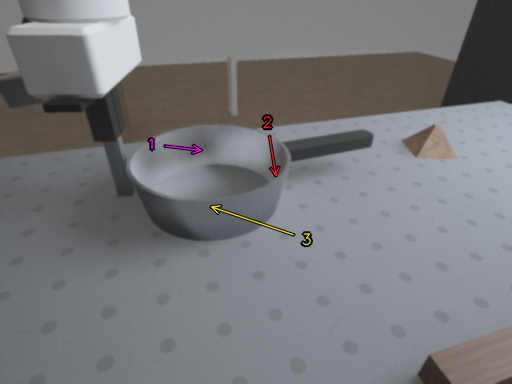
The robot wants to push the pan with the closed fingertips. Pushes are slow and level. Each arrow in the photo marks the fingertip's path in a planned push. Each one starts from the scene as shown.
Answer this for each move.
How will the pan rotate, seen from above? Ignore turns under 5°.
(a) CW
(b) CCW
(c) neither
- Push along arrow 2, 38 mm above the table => a
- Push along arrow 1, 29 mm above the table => a
